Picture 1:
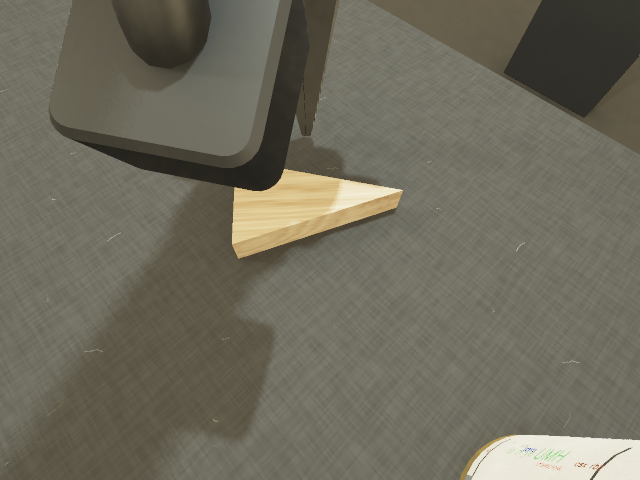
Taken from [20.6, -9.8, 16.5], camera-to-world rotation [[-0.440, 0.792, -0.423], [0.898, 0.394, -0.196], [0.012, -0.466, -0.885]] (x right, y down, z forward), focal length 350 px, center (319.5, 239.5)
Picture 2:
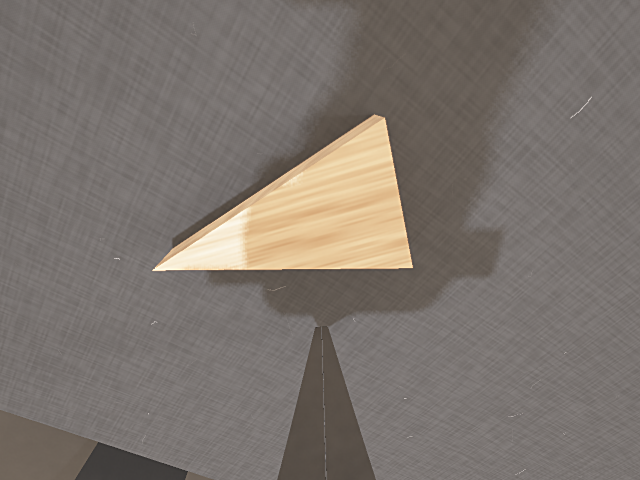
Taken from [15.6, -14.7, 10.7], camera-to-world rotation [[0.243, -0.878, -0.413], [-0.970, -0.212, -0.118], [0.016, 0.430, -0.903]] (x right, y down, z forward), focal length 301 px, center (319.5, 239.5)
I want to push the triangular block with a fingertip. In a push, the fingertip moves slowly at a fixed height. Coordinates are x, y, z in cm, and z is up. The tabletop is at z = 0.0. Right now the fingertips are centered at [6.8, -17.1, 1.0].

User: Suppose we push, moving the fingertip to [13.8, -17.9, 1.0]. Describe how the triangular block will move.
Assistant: It slides, and turns counterclockwise by about 40° (seen from above).

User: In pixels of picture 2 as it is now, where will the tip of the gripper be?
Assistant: [395, 183]
